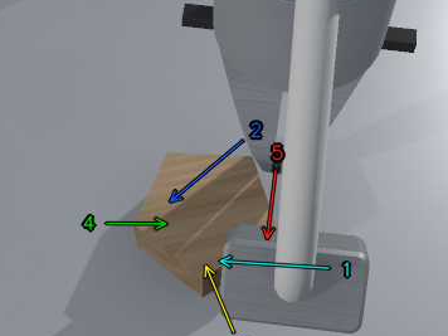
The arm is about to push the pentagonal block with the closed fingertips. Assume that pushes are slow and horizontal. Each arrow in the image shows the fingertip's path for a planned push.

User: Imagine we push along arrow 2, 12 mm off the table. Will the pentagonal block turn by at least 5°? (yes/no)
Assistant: yes
